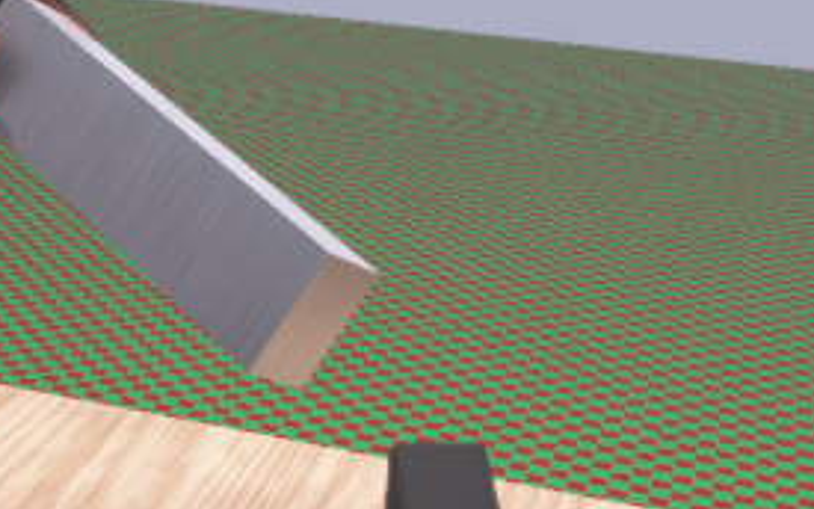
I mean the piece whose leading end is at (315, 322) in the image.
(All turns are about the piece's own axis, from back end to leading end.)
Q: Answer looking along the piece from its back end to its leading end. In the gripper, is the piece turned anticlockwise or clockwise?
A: anticlockwise
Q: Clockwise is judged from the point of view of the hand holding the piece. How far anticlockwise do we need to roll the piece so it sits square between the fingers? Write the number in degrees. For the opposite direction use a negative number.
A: -23
